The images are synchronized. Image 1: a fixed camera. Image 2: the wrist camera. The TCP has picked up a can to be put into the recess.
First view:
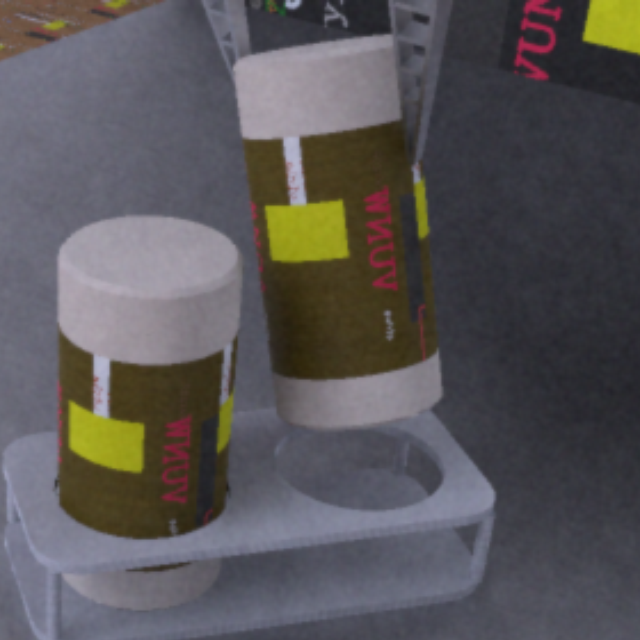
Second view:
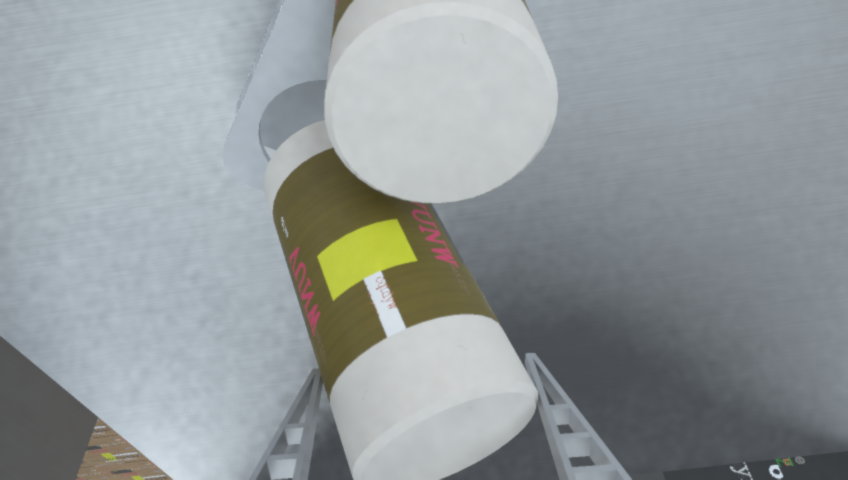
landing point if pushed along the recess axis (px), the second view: (336, 141)
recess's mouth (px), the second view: (329, 141)
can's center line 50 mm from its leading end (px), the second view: (371, 260)
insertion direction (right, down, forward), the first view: [-0.04, 0.81, 0.58]
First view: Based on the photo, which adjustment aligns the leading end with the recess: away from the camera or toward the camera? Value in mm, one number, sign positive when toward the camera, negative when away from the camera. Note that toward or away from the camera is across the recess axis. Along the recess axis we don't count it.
2
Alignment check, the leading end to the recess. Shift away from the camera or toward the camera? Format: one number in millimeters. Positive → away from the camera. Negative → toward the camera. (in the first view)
-2
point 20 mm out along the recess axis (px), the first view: (365, 415)
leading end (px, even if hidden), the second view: (334, 173)
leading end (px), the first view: (359, 407)
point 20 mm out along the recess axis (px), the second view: (326, 170)
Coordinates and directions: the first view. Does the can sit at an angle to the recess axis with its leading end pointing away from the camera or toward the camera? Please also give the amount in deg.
toward, 14°
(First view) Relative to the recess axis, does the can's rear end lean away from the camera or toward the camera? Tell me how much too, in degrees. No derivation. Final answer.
away, 14°
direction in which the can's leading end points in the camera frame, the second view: [-0.37, -0.71, 0.60]
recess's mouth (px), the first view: (359, 463)
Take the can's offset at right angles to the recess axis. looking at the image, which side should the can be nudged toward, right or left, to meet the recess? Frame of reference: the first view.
right
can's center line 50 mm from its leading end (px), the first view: (344, 267)
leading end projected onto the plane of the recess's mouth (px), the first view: (352, 459)
